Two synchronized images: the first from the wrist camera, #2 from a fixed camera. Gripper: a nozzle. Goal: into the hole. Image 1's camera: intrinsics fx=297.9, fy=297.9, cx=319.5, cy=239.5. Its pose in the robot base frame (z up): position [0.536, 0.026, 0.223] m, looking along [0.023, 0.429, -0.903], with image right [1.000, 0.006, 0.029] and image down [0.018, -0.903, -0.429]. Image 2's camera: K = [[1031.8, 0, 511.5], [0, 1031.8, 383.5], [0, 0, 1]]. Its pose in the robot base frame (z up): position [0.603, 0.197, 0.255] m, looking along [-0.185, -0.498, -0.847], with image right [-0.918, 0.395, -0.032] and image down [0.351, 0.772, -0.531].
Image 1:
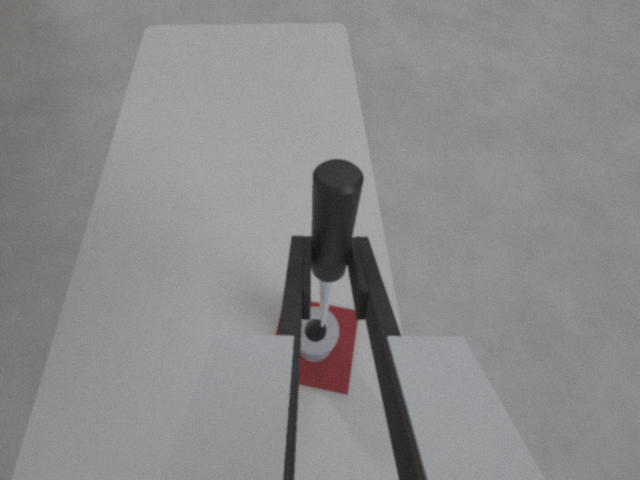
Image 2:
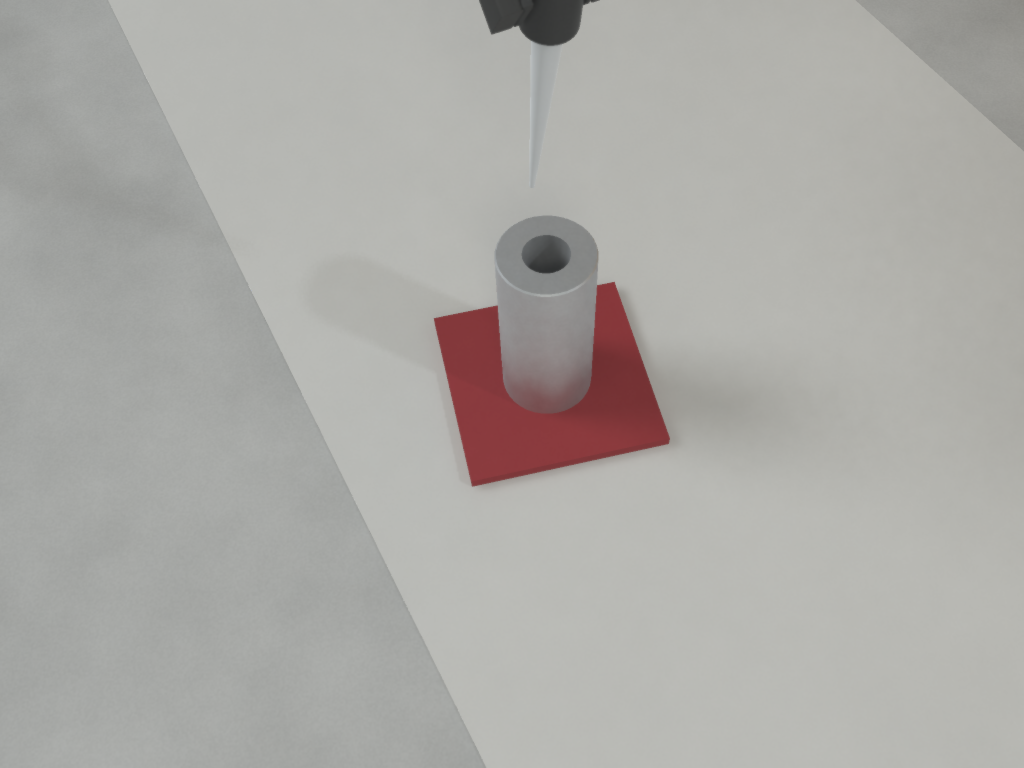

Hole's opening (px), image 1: (315,330)
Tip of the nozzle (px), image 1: (322,325)
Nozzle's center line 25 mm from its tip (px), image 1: (324,302)
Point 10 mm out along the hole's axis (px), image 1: (315,327)
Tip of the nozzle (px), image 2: (531,185)
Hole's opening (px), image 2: (546,254)
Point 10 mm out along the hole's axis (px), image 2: (546,226)
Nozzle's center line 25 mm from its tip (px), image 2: (539,116)
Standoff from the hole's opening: 23.9 mm
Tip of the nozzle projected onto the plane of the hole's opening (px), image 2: (533,253)
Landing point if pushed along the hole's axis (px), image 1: (320,333)

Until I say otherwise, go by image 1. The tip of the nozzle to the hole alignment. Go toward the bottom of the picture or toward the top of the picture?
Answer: Up

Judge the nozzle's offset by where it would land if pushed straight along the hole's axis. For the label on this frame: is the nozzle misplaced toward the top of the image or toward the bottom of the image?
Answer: Bottom

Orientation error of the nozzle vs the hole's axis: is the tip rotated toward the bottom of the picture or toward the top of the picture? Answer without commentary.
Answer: Down

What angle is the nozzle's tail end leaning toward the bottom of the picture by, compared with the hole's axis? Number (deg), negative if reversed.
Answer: -11

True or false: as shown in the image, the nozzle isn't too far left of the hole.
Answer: True

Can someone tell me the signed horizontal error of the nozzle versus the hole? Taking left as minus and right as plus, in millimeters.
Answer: +2.8 mm

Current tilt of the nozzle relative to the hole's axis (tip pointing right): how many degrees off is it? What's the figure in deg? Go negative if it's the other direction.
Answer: 0

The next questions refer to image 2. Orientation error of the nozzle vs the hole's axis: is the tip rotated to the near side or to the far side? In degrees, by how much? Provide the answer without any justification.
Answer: 10° to the far side

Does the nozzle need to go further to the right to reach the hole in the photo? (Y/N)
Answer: Y

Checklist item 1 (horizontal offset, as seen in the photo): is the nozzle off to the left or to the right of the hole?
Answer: Left
